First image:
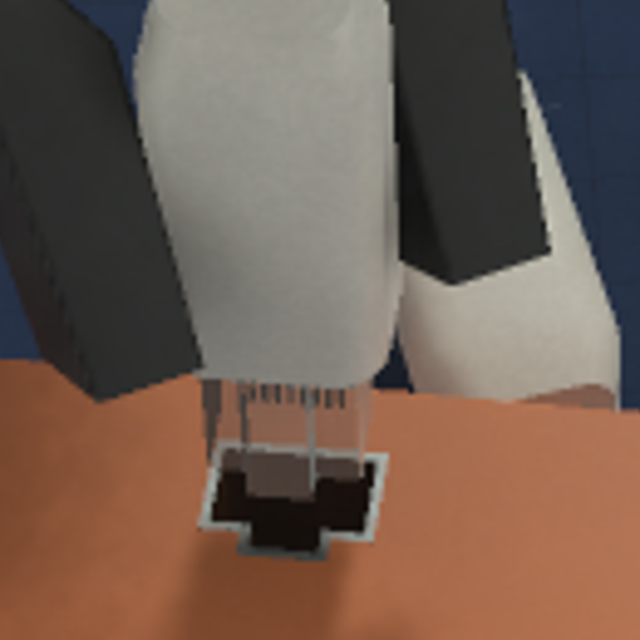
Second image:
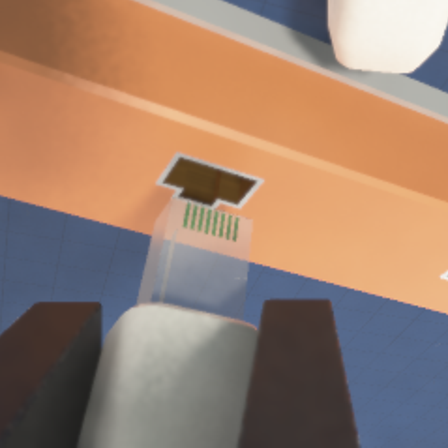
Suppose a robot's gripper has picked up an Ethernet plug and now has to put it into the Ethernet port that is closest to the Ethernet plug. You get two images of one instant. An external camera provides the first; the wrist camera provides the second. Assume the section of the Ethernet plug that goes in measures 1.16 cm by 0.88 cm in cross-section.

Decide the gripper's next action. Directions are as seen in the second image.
It's lined up and straight, so push it straight in.
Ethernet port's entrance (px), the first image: (294, 490)
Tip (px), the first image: (290, 442)
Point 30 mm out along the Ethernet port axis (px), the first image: (276, 238)
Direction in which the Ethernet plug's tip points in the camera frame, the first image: [-0.03, 0.71, 0.70]
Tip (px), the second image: (204, 218)
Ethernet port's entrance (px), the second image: (210, 181)
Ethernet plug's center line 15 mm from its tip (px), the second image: (185, 334)
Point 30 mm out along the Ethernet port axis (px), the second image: (171, 424)
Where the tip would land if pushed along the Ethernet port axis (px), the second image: (210, 181)
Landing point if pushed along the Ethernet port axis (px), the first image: (294, 490)
